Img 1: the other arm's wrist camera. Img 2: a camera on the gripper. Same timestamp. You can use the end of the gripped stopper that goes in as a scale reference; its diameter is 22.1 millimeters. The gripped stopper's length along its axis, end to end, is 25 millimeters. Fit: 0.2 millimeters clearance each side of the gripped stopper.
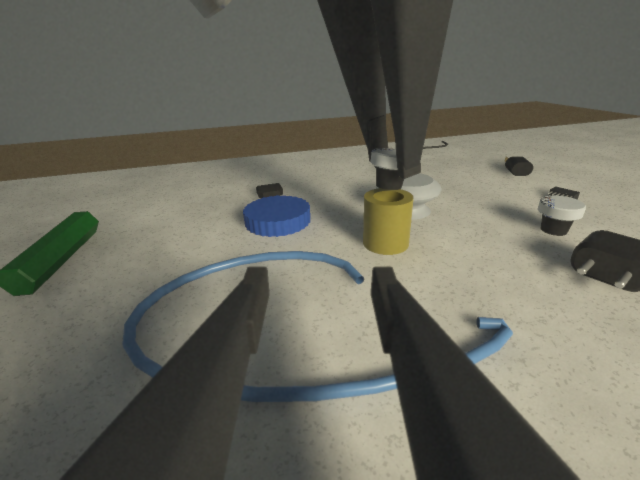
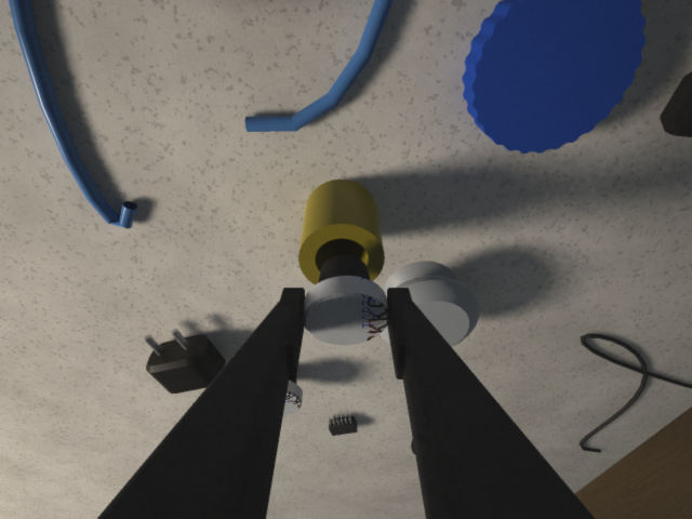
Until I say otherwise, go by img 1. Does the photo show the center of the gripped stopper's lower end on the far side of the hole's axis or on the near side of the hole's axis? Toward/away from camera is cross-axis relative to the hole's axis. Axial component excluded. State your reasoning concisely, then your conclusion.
Img 1: leading end at (388, 186), hole at (388, 196)
Img 2: leading end at (343, 271), hole at (341, 260)
Let g be the gap along the axis, d the offset away from img 1's camera, and s the offset to the right in img 1
s ≈ -0.4 mm
In img 1 it looks 7.1 mm out along the axis: 0.93 g + 0.36 d = 7.1
In img 2 it looks 0.9 mm across the axis (right is positive): 0.83 d - 0.56 s = 0.9
Solving: g = 7.3 mm, d = 0.8 mm
Answer: Far side
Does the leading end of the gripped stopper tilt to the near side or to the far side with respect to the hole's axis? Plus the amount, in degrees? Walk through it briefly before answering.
If it were straight, the gripped stopper would be seen about 70° from end-on
It's seen about 75° from end-on
Its rear end leans 75 - 70 = 5° to the far side, so its leading end points to the near side
Answer: Near side, 5°
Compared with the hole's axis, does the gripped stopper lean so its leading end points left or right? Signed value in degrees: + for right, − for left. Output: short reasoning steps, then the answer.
Leading end at (388, 186)
20 mm back along its center line: (392, 159)
If it were straight, that would be at (390, 159)
The difference has a component of 2.3 px right
At about 1.43 px/mm, that's 2.3 / 1.43 = 1.6 mm
Its rear end leans asin(1.6 / 20) = 5° that way, so its leading end points left
Answer: -5
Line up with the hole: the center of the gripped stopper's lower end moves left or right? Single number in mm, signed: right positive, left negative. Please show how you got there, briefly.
Leading end at (388, 186), hole at (388, 196)
Gap along the axis ≈ 7.3 mm
Pushed straight in, it lands at (388, 195)
Its miss has a component of 0.6 px left
Scale that way ≈ 1.36 px/mm
Offset = 0.6 / 1.36 = 0.4 mm
Answer: 0.4
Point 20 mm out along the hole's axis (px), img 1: (390, 170)
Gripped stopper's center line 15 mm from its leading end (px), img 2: (345, 300)
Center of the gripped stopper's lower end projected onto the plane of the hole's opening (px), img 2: (343, 260)
